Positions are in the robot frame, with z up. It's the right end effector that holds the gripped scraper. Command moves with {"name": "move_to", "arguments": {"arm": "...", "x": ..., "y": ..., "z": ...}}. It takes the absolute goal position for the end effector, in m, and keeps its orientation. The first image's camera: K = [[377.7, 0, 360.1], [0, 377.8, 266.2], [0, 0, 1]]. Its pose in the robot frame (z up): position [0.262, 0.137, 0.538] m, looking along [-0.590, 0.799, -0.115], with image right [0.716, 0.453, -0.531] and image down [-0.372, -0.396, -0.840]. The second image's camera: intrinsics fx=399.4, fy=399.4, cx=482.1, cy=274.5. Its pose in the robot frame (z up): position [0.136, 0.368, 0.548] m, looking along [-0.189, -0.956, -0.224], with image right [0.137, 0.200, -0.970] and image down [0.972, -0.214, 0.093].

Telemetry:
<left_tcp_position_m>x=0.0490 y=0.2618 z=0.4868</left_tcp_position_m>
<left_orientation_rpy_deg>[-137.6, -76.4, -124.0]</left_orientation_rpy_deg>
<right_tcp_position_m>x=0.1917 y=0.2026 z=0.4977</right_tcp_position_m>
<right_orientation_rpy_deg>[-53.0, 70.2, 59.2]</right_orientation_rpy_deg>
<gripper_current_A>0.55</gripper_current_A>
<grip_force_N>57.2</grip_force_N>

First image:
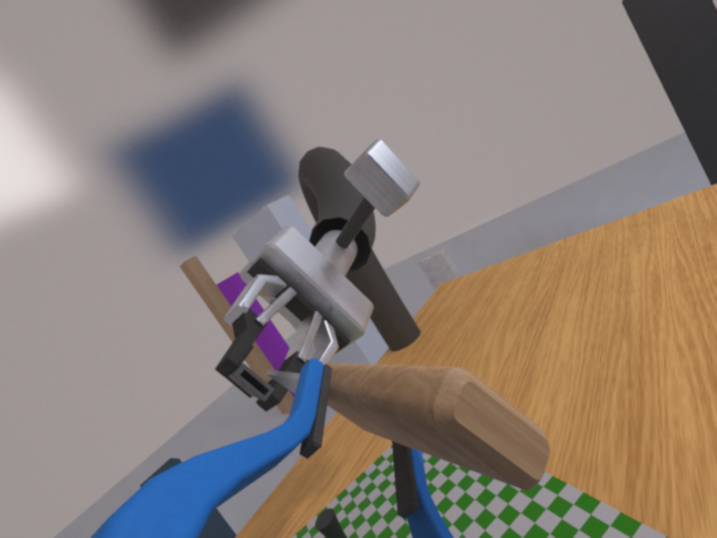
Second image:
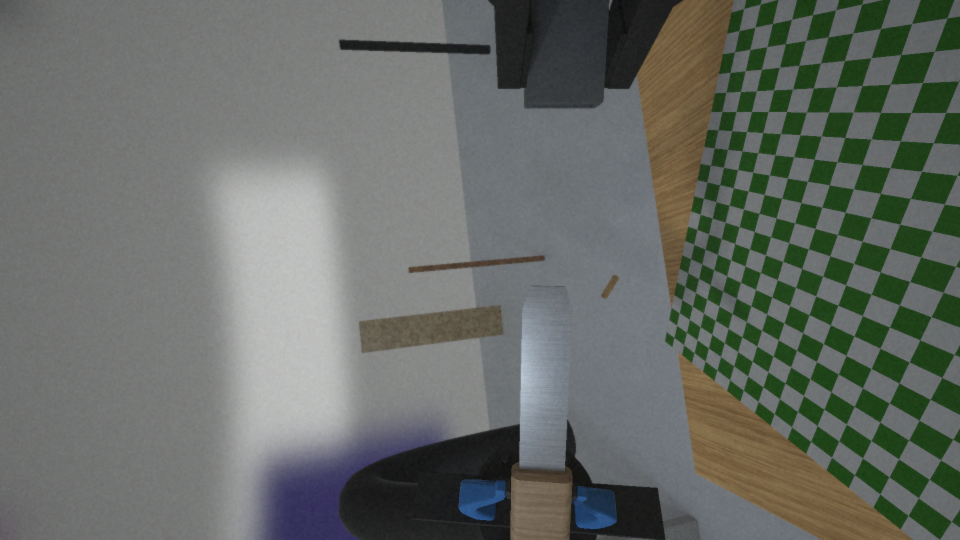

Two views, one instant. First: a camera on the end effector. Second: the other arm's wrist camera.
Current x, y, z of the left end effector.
x=0.0490 y=0.2618 z=0.4868
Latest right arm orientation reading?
[-53.0, 70.2, 59.2]
